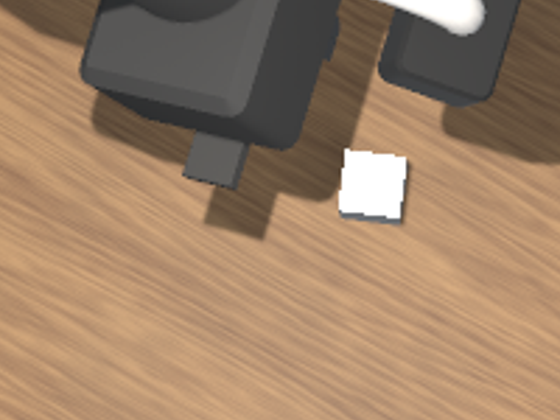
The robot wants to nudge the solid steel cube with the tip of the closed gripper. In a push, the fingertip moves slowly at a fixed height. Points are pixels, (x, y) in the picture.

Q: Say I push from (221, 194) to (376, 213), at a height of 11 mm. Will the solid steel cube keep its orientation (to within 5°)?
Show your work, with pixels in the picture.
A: In the picture, it goes mostly right.
The center of mass is at (373, 188).
The push's line passes below the center of mass.
Pushing right, below the center of mass, turns it counterclockwise.
Answer: No.
